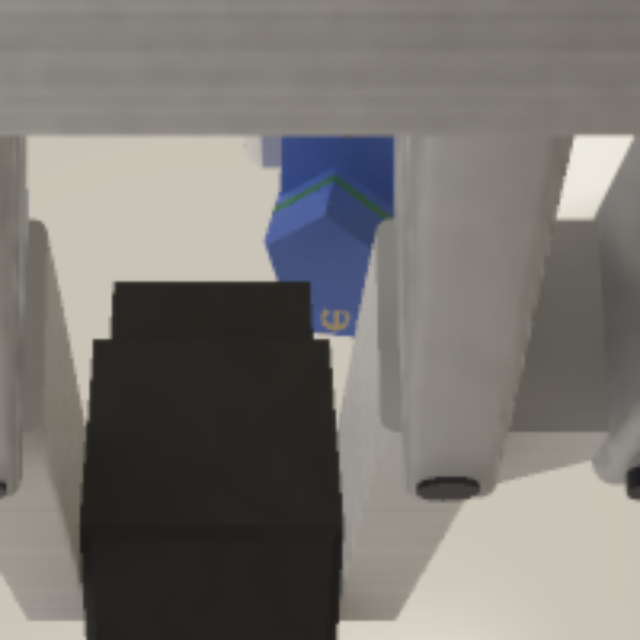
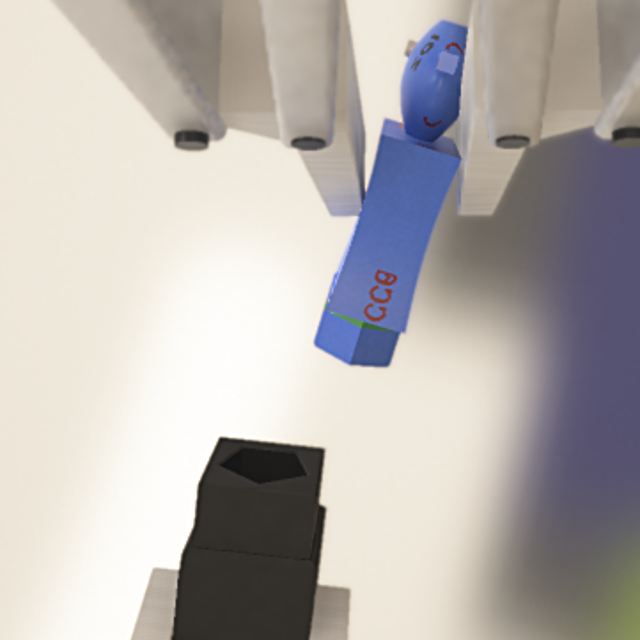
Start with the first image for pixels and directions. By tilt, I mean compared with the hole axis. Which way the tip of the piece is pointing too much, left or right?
It points too much to the left.

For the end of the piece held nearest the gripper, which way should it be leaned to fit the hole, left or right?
left

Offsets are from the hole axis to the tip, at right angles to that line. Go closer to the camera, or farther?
Closer.

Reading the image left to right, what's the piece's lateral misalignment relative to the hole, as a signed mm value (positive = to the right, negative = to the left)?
+13.0 mm
